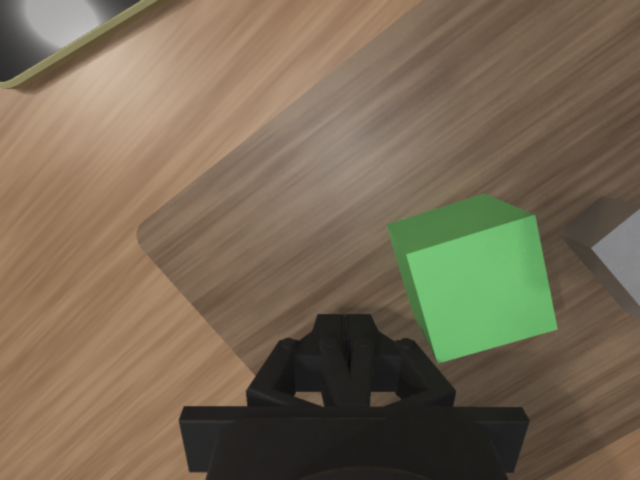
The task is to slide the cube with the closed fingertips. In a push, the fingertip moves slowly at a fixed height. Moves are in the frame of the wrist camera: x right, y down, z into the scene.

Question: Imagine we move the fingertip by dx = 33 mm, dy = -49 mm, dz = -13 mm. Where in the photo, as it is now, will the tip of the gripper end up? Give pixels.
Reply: (432, 212)

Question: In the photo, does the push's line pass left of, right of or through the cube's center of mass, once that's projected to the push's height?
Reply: Left of it

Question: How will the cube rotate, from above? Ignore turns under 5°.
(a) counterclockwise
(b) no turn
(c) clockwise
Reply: c

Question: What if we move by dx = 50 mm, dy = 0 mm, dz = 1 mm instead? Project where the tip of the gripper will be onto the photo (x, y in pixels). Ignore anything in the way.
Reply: (462, 330)

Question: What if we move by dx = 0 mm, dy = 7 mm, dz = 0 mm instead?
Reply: (343, 347)

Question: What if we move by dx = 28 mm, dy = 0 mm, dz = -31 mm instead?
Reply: (429, 350)

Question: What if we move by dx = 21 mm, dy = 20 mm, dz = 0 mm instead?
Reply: (395, 378)

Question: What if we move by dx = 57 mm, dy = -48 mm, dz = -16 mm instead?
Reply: (496, 213)

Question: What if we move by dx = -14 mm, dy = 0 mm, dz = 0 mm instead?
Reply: (309, 331)
